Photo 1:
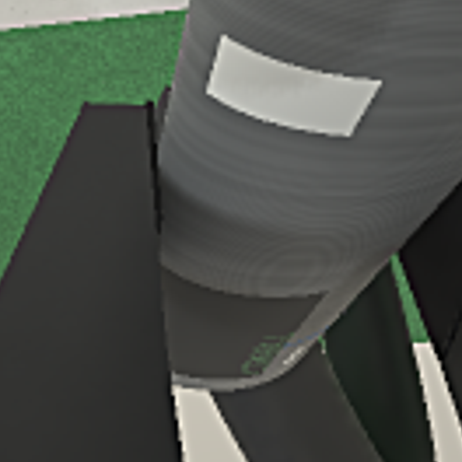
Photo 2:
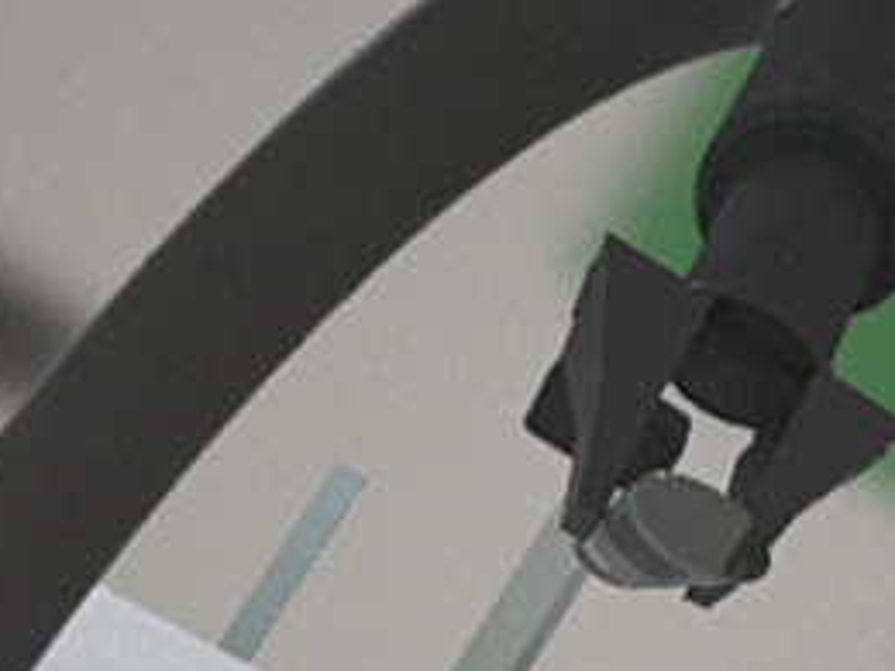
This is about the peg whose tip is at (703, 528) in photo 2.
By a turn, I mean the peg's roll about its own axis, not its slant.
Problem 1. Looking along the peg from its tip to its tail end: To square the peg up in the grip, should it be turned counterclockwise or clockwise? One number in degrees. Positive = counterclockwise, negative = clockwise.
4
